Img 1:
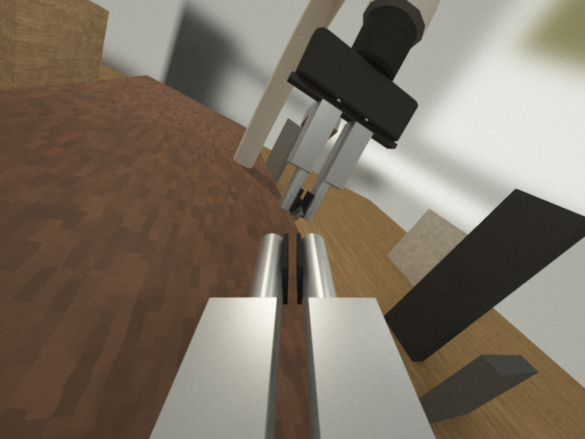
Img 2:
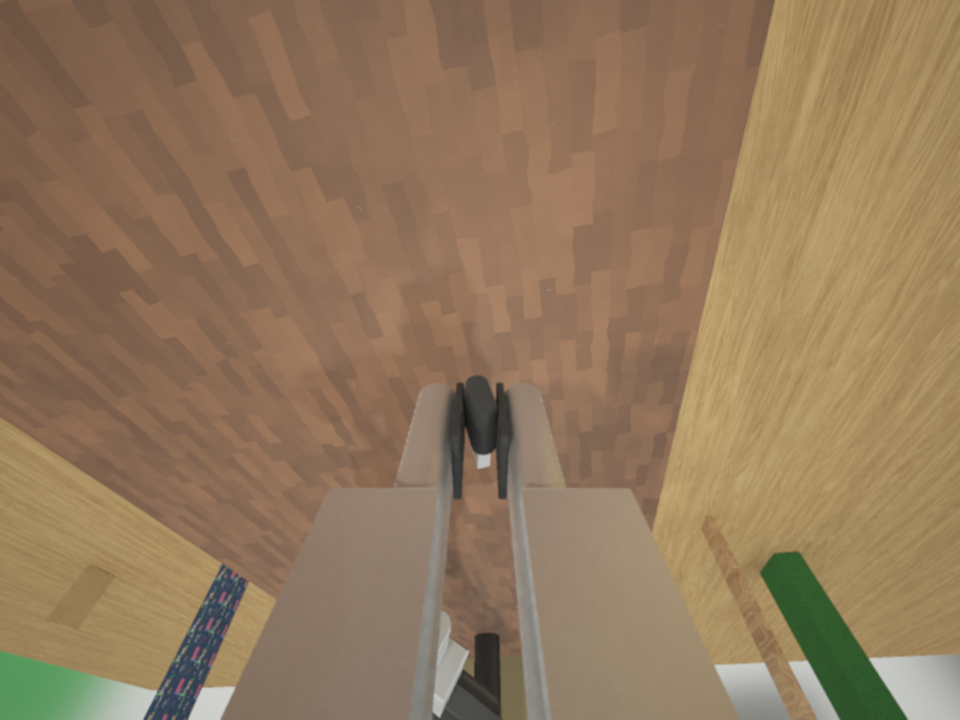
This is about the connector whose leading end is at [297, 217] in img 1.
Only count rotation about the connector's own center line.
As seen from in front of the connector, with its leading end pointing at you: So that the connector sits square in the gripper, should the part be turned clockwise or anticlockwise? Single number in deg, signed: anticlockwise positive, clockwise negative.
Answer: 16
